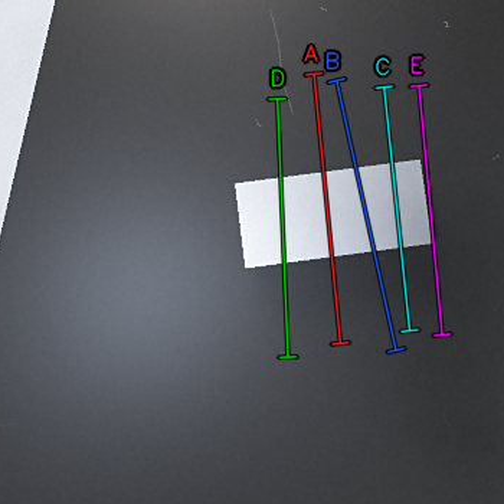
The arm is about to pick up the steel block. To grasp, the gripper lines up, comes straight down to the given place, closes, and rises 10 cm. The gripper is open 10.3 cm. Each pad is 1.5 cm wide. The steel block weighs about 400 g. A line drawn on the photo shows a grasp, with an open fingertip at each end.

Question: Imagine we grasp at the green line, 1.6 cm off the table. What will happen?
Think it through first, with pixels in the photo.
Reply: Open fingertips: (277, 99) and (287, 357)
Way in: clear.
The fingers overlap it by 0.5 cm from their tips.
Width at the pads: 3.4 cm
Once gripped, the pads press on it about 5° from head-on.
Weight: about 400 g
Center of mass: (332, 214), 2.0 cm horizontally from the middle of where it's gripped
The pads can hold that.
Answer: It's held firmly, and lifts cleanly.
